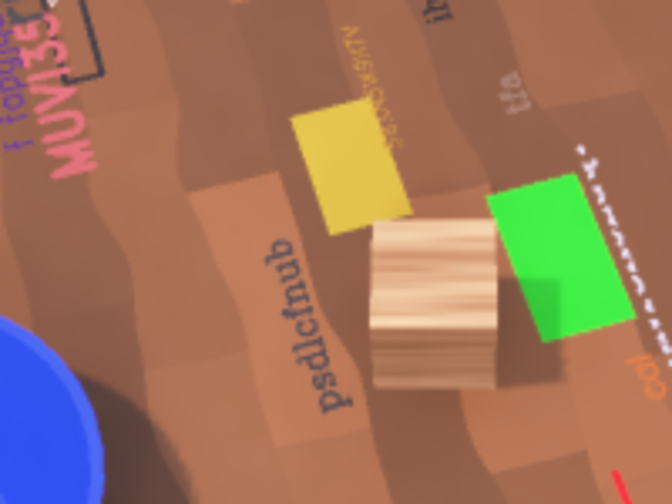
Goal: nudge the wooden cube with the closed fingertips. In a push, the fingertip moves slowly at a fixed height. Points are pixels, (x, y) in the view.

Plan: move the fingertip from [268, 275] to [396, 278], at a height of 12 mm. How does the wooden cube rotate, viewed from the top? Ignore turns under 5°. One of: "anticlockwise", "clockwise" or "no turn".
clockwise
